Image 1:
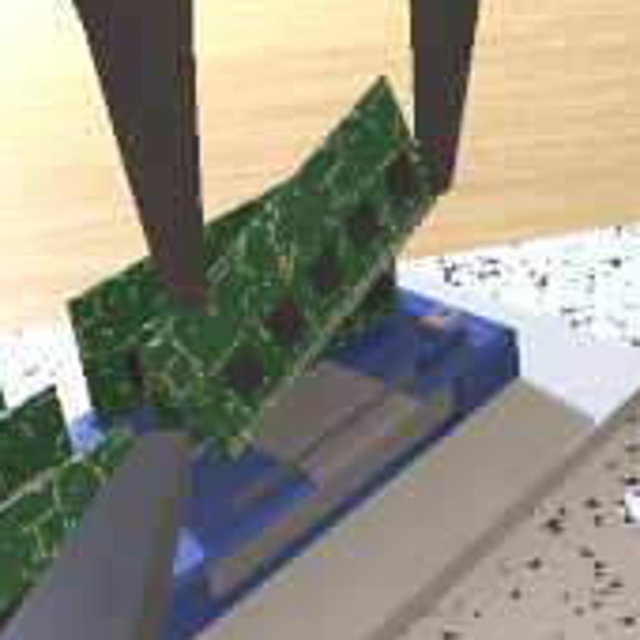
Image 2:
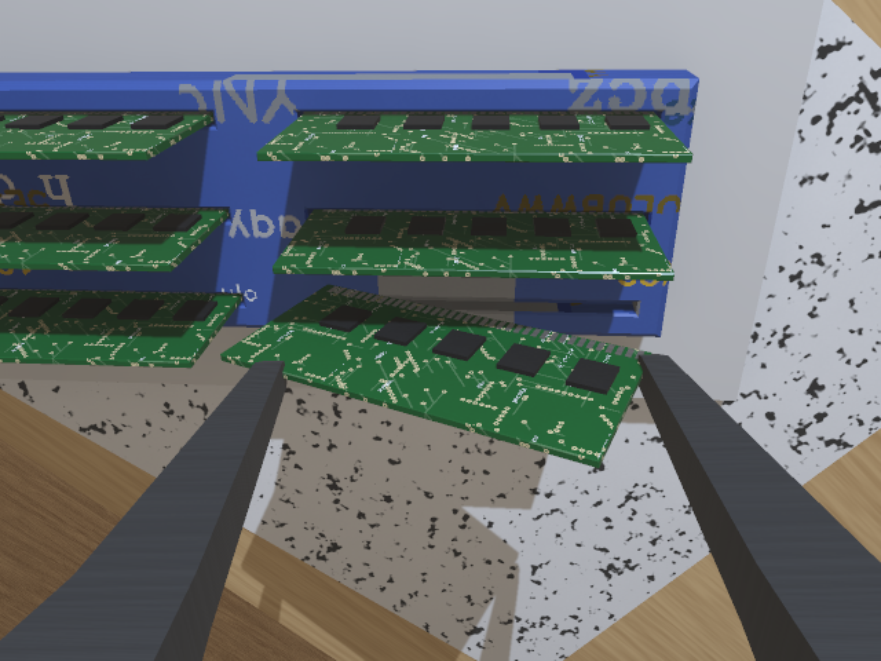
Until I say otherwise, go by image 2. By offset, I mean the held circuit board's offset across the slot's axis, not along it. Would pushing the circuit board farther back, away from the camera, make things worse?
No
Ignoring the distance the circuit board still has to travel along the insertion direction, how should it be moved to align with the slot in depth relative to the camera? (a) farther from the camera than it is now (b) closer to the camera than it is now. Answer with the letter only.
a
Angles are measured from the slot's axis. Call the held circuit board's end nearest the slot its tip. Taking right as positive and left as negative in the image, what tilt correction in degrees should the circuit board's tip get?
-22°
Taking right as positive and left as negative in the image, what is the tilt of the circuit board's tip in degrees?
22°
